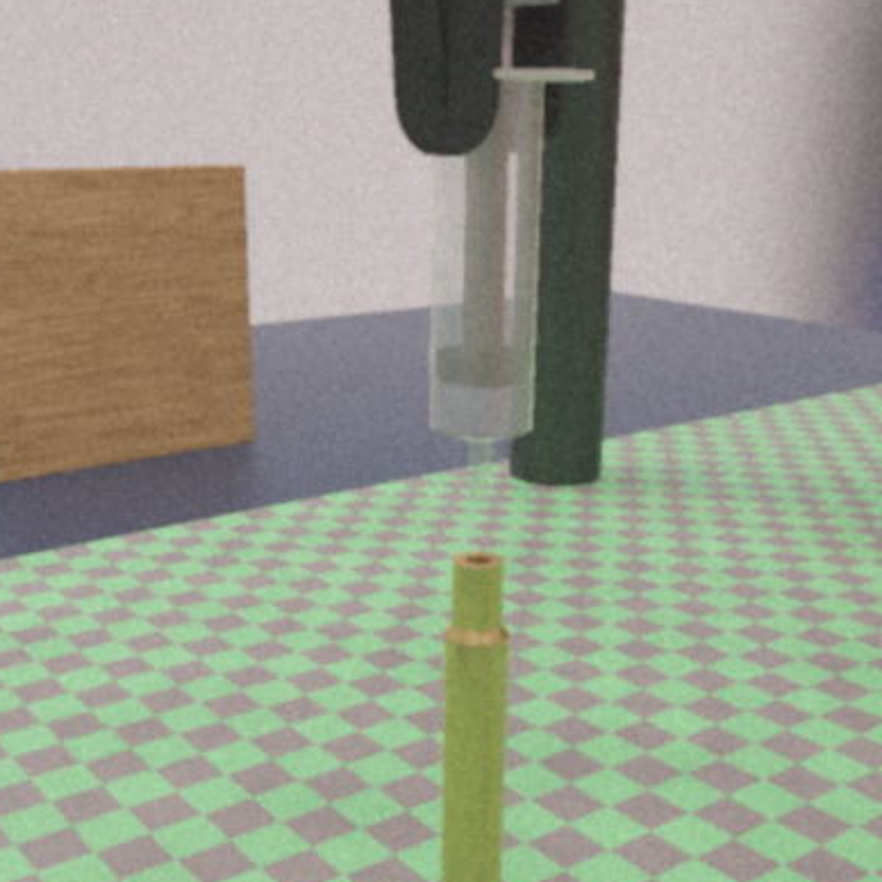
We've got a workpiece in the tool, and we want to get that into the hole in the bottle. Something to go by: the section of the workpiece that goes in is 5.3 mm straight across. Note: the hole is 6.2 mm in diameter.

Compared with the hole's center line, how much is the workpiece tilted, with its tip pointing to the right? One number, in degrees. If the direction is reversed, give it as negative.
0

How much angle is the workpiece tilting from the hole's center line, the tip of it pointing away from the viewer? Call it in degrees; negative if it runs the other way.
0

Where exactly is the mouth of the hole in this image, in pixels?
(478, 559)

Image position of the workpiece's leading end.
(479, 499)

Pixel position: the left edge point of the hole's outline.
(465, 559)

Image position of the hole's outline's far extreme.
(478, 555)

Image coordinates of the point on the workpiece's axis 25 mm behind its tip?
(481, 391)

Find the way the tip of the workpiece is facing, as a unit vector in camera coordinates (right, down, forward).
[0.00, 0.95, 0.31]

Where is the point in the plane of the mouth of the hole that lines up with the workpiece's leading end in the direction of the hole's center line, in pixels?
(478, 560)

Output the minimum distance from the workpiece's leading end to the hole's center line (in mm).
0.4
